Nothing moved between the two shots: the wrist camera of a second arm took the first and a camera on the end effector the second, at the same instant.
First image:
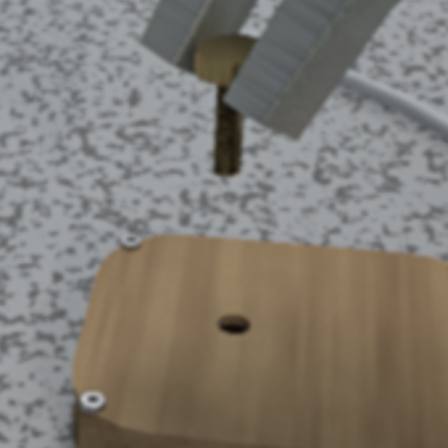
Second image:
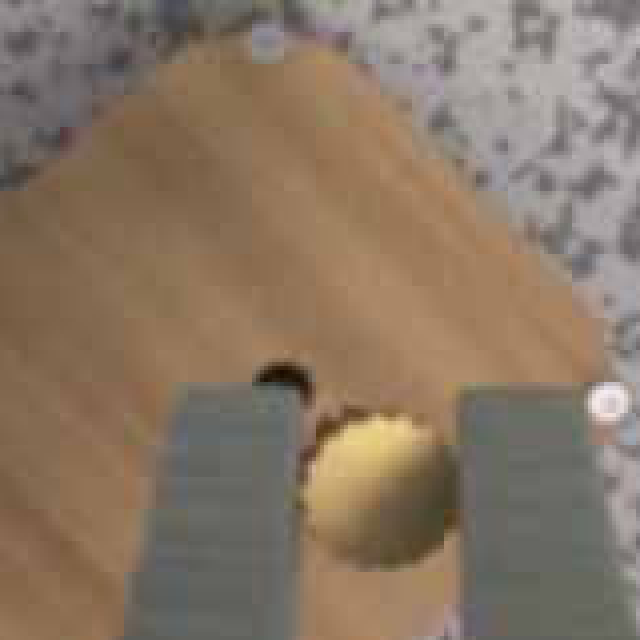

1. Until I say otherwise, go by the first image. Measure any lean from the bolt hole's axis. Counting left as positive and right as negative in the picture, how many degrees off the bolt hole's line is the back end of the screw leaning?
2°
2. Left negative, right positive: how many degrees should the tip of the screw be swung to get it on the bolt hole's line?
-2°
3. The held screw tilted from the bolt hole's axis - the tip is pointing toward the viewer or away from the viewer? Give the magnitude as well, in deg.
2° toward
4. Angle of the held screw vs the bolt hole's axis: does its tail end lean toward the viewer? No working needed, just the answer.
no
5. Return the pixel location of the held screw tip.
[226, 171]
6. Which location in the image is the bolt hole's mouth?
[234, 324]
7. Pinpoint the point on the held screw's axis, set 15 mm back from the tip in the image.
[231, 87]
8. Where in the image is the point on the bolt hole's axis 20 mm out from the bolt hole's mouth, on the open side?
[244, 235]
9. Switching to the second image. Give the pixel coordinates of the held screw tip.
[342, 434]
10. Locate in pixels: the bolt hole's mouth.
[282, 392]
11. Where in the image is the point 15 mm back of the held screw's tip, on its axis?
[369, 475]
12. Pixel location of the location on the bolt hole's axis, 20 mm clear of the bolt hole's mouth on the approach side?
[294, 433]
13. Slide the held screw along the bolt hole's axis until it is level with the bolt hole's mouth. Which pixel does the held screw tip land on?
[316, 366]
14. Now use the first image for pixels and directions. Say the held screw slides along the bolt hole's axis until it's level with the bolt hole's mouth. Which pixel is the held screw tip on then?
[211, 321]
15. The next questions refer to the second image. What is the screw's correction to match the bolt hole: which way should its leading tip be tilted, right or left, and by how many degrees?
Right, 3 degrees
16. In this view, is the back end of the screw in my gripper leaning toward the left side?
No
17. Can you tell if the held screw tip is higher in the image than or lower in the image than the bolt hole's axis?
higher
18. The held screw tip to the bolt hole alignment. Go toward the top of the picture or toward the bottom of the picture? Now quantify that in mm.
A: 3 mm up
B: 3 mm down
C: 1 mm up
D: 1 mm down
B
